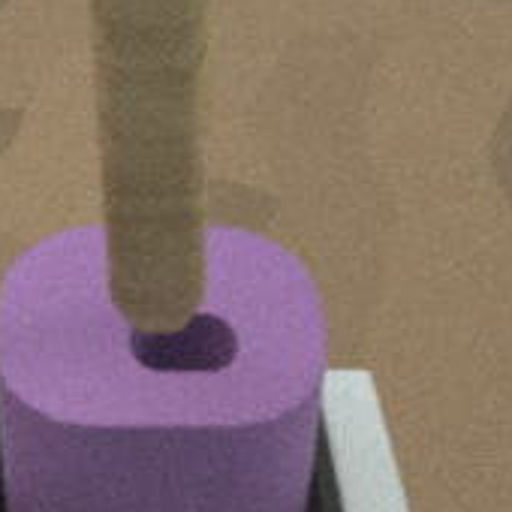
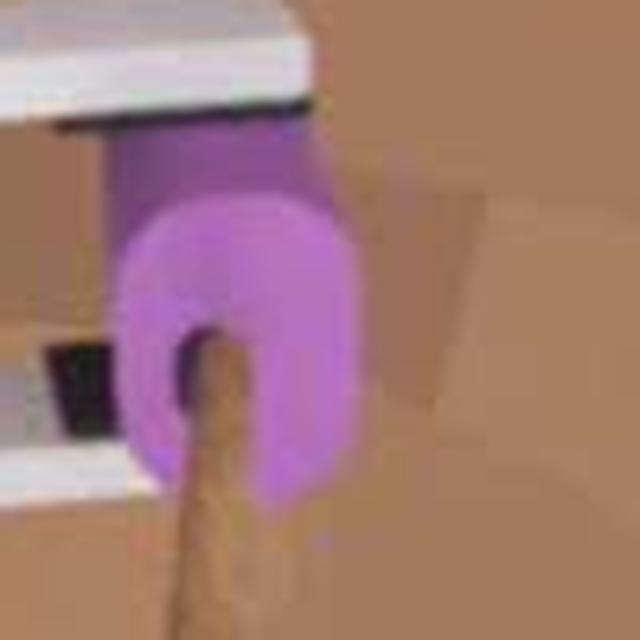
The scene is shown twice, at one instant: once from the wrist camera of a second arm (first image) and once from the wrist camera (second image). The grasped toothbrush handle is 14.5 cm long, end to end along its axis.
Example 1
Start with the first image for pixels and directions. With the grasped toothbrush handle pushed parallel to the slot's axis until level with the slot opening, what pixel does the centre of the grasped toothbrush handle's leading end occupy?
[157, 325]
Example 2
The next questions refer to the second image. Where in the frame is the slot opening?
[208, 375]
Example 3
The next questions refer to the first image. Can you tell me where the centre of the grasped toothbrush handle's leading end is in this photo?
[158, 318]
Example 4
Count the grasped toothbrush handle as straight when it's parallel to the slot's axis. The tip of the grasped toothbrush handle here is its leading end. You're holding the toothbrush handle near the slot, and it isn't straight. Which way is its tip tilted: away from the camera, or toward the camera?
away
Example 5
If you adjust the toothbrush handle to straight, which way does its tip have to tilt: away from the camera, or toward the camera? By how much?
Toward the camera, 6.8 degrees
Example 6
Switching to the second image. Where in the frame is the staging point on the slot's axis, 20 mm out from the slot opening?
[227, 497]
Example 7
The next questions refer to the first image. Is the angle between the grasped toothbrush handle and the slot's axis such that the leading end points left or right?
Right
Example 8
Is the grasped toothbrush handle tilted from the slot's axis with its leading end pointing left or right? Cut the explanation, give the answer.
Right
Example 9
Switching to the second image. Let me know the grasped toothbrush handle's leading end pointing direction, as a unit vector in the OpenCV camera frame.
[0.10, -0.23, 0.97]
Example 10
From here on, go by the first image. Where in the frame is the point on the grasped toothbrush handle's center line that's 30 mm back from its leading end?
[151, 65]
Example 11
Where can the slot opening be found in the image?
[183, 341]
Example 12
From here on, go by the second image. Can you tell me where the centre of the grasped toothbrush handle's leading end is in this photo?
[228, 357]
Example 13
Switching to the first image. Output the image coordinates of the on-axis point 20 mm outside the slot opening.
[191, 163]
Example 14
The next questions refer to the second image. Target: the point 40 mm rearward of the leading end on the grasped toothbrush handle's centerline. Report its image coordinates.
[207, 610]
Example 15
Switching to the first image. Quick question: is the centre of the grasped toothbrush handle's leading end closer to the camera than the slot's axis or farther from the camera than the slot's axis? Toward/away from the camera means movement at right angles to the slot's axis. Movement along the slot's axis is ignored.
Farther
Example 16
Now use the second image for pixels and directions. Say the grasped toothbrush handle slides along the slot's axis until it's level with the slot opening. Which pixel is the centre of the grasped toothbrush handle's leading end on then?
[227, 352]
